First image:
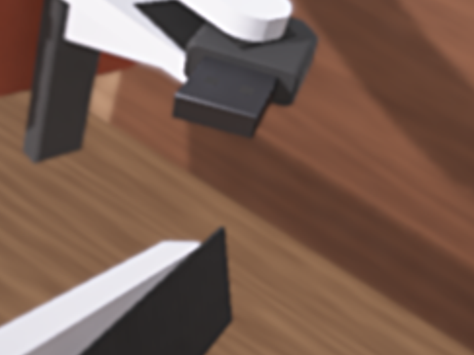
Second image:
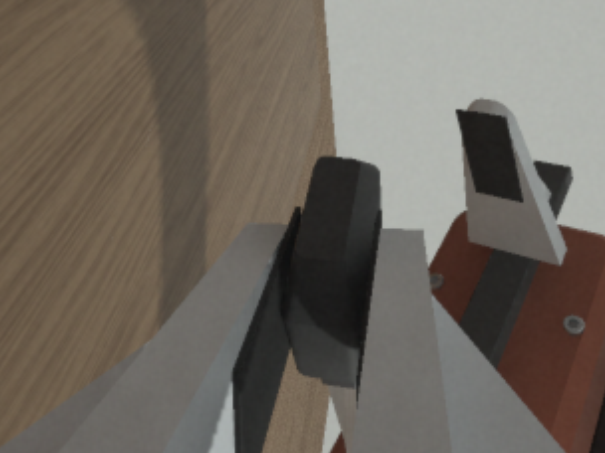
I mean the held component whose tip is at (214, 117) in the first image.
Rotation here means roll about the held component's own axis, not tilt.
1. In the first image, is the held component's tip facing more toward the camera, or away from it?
Toward

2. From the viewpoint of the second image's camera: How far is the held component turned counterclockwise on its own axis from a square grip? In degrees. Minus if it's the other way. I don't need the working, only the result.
-5

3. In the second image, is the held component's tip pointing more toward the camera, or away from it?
Away
